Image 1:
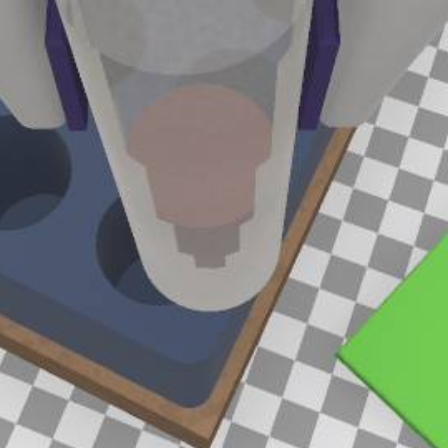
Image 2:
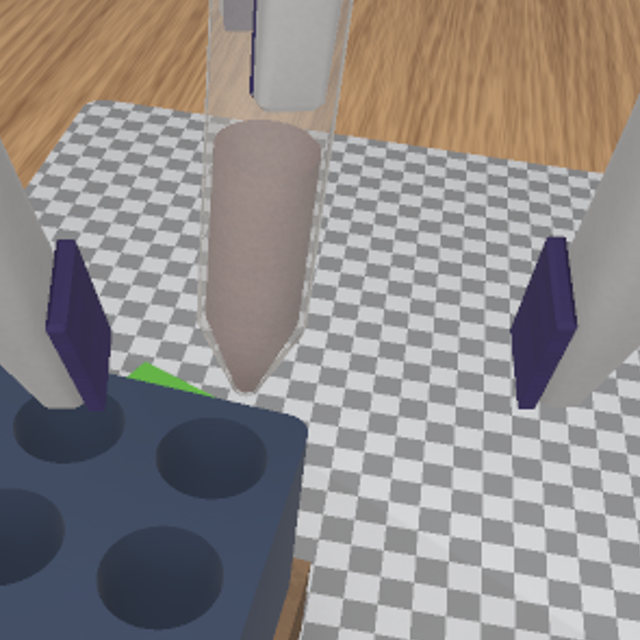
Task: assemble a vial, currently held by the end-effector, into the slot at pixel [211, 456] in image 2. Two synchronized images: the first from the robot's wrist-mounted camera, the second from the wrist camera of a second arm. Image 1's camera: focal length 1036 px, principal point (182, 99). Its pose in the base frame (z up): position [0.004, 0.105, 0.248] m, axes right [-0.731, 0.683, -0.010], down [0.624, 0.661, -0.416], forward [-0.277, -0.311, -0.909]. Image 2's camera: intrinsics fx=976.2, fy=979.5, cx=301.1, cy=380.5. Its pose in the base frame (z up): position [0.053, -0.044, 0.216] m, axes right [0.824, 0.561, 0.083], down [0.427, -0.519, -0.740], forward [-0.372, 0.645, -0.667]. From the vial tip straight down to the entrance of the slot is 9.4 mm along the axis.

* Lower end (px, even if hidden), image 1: (212, 272)
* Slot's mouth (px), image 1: (159, 242)
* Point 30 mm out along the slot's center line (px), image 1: (153, 182)
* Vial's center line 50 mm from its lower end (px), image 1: (202, 166)
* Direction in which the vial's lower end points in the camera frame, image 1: [0.05, 0.40, 0.91]
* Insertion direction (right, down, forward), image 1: [0.01, 0.42, 0.91]
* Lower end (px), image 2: (245, 387)
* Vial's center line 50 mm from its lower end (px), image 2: (265, 170)
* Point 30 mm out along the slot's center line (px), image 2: (215, 339)
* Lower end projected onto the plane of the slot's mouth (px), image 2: (243, 421)
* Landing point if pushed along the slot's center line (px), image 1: (211, 287)
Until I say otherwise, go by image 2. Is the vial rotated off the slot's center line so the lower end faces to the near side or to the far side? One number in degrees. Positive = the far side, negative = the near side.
2
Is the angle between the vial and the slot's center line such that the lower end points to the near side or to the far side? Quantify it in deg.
Far side, 2°
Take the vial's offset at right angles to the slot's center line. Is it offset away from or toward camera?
Away
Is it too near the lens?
No
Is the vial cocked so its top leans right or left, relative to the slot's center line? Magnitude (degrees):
Right, 1°
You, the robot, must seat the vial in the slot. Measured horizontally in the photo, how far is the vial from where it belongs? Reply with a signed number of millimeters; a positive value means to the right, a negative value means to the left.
+6.0 mm
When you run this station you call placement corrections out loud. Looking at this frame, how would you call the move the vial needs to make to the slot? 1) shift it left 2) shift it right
1
